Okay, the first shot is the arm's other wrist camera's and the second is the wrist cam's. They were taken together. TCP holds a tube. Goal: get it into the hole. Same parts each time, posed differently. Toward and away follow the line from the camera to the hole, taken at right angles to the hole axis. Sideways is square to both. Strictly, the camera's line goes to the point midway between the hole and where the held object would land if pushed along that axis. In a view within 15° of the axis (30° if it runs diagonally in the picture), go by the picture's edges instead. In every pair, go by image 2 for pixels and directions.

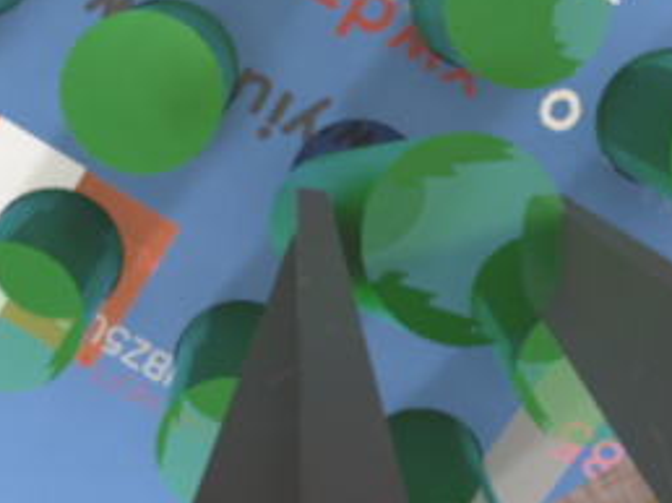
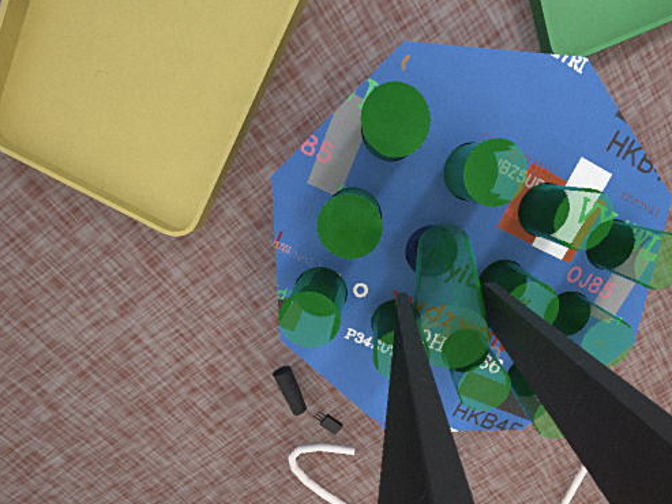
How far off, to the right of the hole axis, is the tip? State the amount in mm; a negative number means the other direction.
4.2
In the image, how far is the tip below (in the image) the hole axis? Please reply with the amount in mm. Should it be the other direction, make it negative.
-4.6

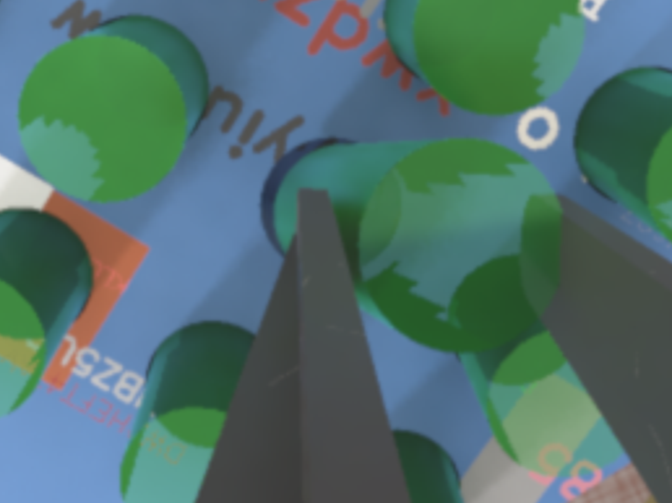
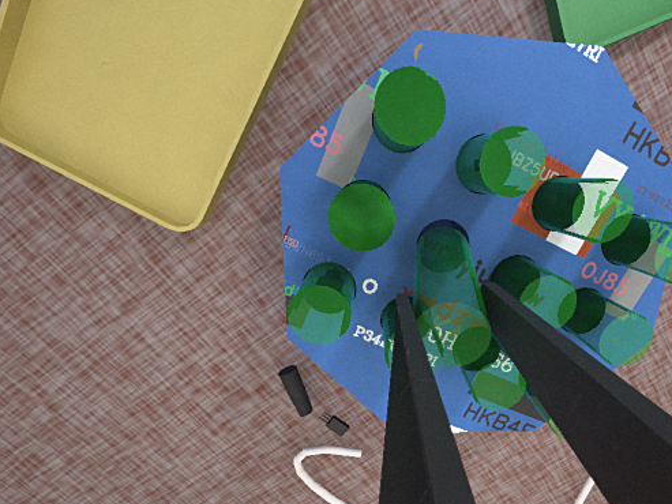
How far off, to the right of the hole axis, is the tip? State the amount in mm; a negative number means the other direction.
-1.8
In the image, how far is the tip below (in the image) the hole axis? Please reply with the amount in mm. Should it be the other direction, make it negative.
0.8

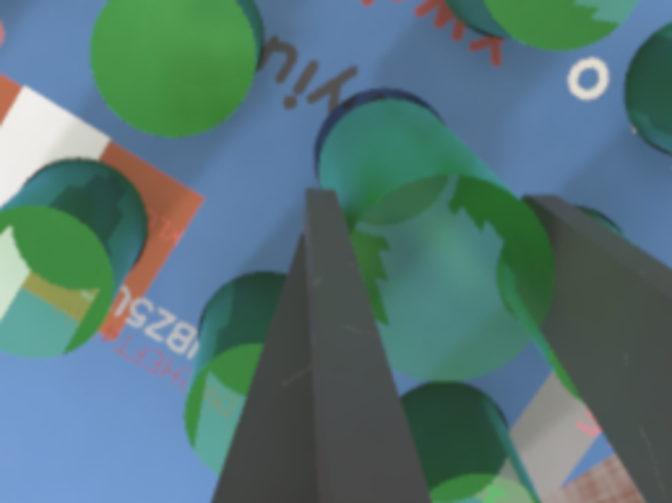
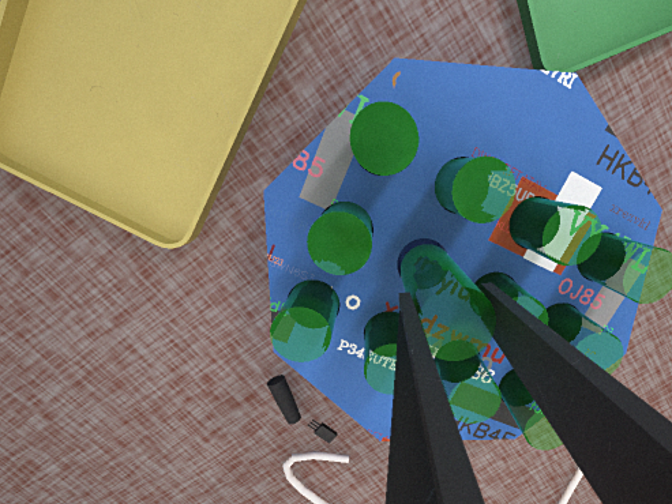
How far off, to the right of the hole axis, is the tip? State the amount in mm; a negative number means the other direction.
0.0
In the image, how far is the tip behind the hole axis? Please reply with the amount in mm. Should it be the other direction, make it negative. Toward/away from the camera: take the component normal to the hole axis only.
0.0

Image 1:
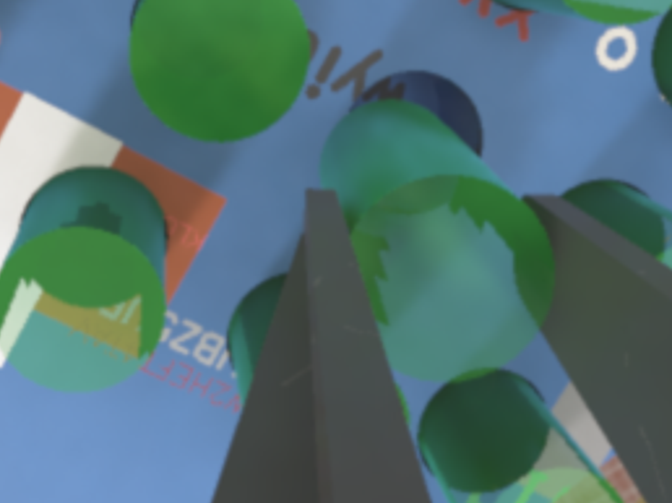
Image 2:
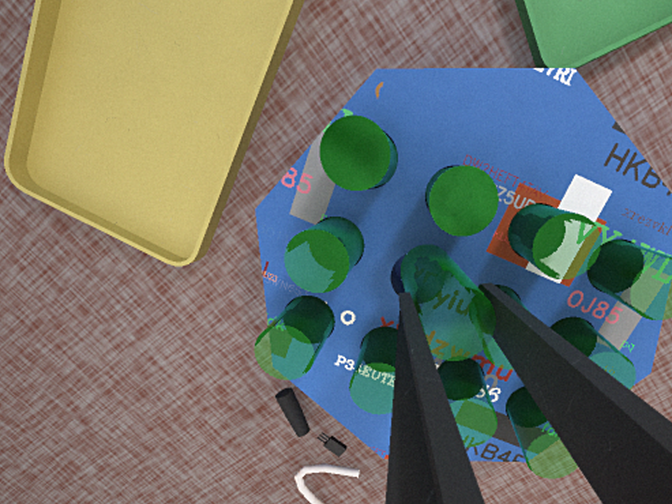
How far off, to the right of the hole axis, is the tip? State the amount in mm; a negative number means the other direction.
4.2
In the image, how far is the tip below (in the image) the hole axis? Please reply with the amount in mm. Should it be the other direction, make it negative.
-4.9
